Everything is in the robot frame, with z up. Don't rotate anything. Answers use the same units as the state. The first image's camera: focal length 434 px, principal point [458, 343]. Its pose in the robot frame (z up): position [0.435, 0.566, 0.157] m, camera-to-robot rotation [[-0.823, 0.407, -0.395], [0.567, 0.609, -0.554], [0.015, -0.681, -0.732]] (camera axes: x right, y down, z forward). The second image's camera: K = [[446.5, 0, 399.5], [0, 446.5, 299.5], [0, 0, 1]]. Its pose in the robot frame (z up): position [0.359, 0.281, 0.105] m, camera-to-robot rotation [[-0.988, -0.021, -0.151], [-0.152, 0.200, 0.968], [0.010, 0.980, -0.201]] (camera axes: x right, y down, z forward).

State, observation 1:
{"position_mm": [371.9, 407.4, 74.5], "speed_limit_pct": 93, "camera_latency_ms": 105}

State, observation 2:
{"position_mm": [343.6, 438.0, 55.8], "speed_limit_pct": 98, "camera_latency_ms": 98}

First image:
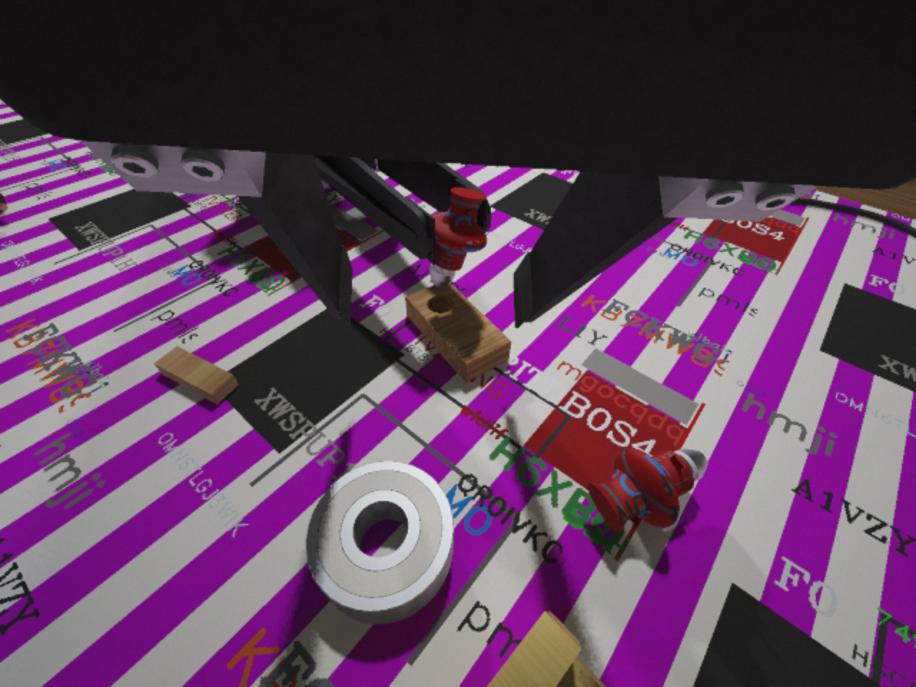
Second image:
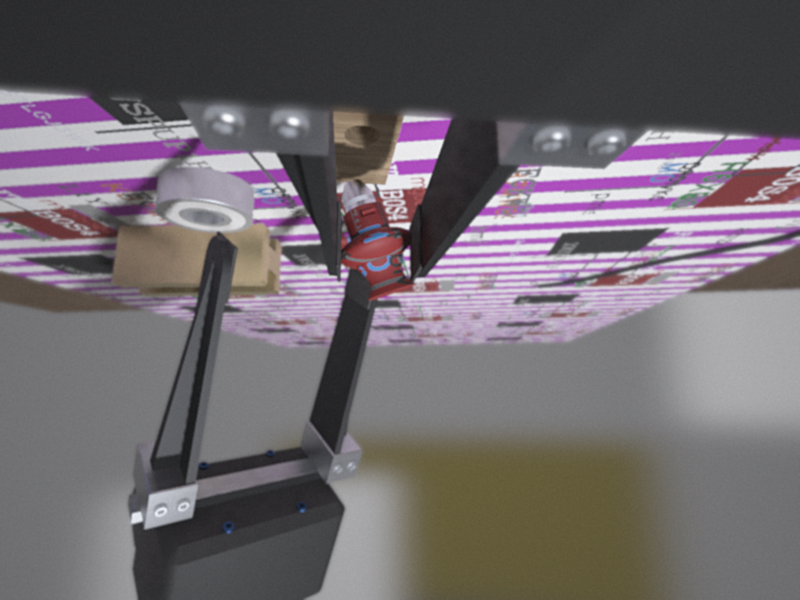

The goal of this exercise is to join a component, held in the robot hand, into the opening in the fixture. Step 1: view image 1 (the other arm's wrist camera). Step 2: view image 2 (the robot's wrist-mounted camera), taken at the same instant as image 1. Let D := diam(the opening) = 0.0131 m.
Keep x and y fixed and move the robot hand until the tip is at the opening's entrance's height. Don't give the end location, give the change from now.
[0.0, 0.0, -17.4]
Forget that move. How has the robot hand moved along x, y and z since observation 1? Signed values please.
[-28.3, 30.6, -18.7]
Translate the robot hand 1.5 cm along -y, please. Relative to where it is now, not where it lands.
[0.0, -15.0, 0.0]
